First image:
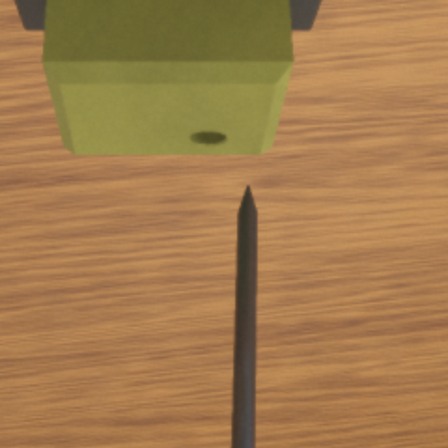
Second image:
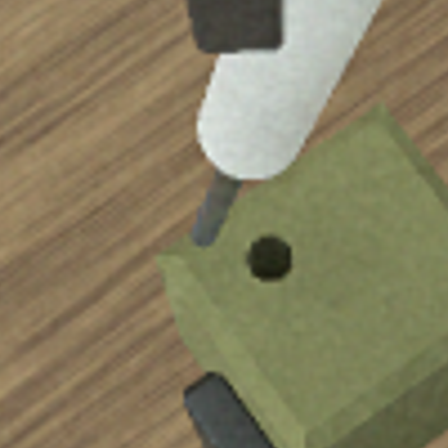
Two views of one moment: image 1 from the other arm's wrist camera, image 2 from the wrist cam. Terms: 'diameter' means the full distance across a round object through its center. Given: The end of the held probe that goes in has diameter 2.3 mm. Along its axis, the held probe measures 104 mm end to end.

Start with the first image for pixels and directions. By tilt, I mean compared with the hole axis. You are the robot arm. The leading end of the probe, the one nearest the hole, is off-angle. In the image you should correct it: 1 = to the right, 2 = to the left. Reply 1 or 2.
2

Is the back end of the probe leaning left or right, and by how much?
Left, 4°

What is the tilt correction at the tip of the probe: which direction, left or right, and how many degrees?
Left, 4°

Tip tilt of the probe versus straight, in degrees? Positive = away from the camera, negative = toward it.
+11°

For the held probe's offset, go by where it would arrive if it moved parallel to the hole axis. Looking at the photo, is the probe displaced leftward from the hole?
No

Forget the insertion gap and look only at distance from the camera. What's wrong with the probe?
Too far from the camera.
